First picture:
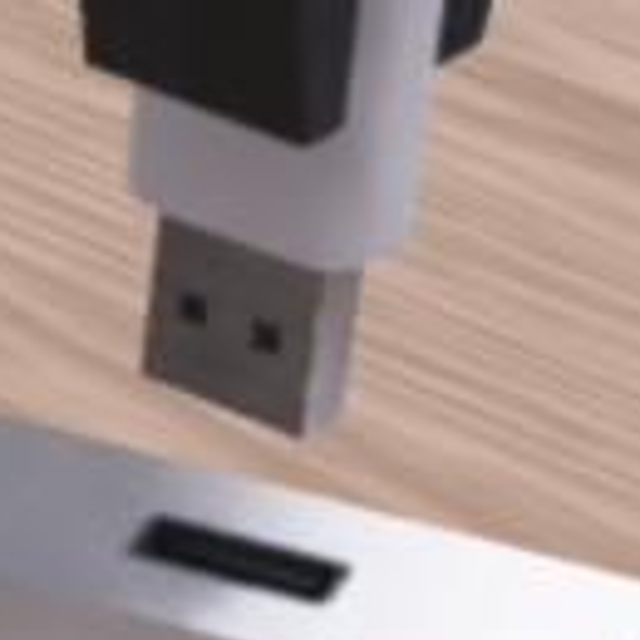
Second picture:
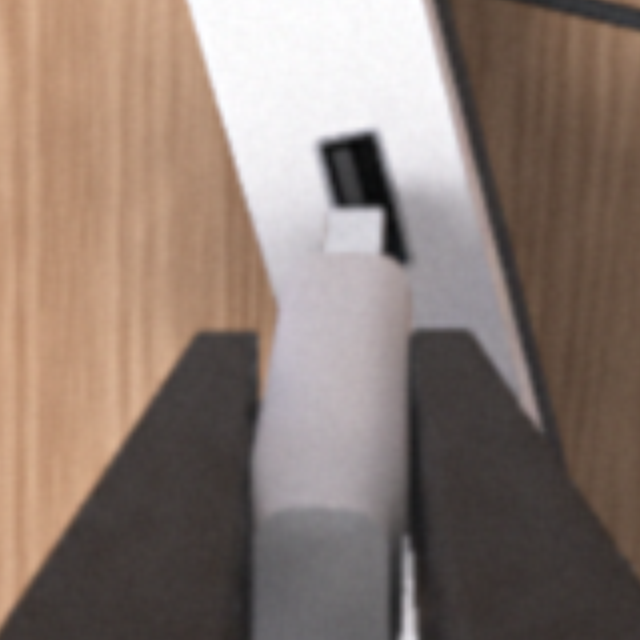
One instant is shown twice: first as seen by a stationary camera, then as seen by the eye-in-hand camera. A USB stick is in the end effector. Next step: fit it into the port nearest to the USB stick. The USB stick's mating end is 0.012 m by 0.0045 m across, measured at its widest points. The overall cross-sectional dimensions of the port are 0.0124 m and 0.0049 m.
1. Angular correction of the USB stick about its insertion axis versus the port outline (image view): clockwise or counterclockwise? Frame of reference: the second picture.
counterclockwise

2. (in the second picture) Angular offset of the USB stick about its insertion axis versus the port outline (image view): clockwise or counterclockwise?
clockwise

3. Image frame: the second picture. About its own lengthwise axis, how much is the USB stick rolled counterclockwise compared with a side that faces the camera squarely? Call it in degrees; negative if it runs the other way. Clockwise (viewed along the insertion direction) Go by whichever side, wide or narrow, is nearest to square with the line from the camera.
+5

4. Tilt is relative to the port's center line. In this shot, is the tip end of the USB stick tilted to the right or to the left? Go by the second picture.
It's tilted to the right.

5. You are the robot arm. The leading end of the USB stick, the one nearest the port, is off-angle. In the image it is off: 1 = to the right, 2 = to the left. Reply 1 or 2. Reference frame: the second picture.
1

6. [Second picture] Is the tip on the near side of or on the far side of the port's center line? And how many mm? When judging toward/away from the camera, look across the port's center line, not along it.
far side, 1.7 mm

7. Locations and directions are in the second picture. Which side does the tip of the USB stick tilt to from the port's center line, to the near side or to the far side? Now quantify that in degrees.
near side, 1°

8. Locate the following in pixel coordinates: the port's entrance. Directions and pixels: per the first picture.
[238, 560]

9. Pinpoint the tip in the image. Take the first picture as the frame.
[239, 397]

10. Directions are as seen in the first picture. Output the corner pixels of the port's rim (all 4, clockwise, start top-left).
[158, 516], [348, 567], [321, 604], [129, 553]

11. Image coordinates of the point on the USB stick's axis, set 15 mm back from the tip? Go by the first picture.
[270, 167]

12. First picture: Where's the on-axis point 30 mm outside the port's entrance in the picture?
[292, 112]

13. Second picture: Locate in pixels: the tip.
[355, 278]

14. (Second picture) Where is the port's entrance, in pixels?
[364, 203]

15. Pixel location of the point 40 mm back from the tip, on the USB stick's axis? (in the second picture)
[322, 599]

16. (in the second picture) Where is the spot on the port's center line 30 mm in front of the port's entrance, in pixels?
[366, 386]

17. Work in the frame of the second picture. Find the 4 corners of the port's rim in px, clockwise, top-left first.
[318, 143], [375, 130], [410, 262], [354, 275]

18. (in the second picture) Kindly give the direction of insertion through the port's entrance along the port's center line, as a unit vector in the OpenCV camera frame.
[0.02, -0.24, 0.97]

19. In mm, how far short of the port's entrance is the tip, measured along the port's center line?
10.3 mm

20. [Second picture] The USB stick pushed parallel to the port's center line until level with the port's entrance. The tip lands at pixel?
[356, 222]

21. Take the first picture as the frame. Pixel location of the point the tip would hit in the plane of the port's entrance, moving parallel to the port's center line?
[222, 545]

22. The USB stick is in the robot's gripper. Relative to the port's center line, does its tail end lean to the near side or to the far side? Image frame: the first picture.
far side
